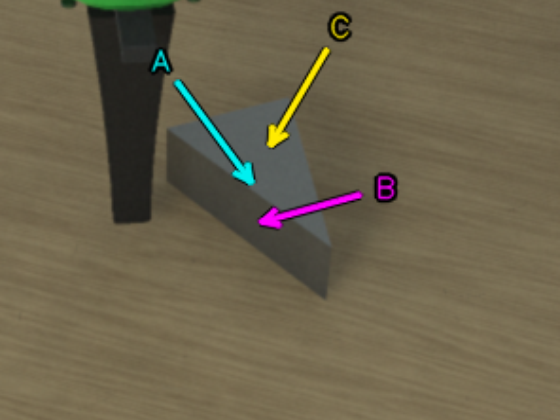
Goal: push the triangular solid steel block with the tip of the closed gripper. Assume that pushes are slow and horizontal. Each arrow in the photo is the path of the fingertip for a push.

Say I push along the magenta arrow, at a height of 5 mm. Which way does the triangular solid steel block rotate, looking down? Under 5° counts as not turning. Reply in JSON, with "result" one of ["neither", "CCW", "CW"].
{"result": "CW"}
